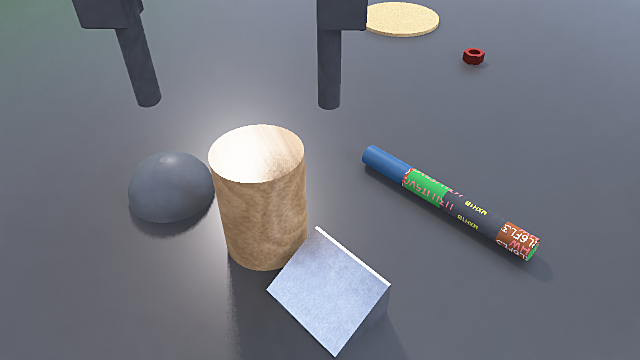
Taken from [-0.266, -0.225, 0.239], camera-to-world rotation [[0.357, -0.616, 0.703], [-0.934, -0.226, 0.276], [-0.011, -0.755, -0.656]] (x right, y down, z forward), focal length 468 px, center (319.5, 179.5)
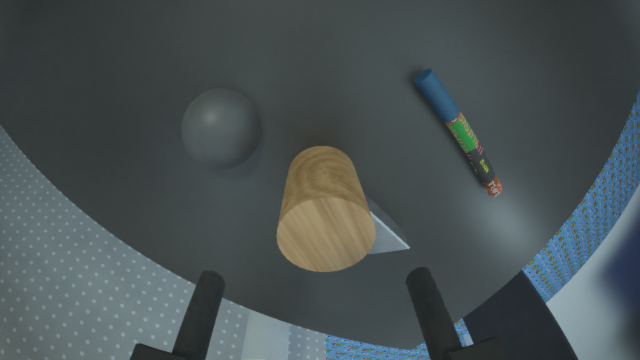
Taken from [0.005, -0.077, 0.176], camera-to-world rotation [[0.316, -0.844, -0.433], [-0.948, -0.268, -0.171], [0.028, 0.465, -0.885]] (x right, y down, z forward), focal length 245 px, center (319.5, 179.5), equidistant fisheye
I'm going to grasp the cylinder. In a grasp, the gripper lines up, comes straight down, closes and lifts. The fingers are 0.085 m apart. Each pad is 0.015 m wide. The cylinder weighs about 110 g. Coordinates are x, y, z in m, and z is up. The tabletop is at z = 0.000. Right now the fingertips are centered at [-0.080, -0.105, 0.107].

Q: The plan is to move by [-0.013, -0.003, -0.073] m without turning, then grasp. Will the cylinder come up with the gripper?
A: Yes.

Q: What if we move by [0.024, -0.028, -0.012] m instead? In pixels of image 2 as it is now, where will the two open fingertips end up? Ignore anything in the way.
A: [297, 244] and [465, 233]

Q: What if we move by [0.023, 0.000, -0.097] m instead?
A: [266, 156] and [380, 155]

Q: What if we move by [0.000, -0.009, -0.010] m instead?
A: [247, 270] and [415, 265]

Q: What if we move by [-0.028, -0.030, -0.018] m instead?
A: [277, 296] and [413, 288]

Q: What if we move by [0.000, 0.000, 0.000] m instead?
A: [224, 281] and [405, 278]

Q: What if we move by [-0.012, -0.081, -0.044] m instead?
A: [359, 265] and [463, 254]

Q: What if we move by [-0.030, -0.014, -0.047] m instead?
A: [258, 259] and [381, 256]

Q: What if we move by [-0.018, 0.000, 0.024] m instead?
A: [212, 339] and [397, 339]
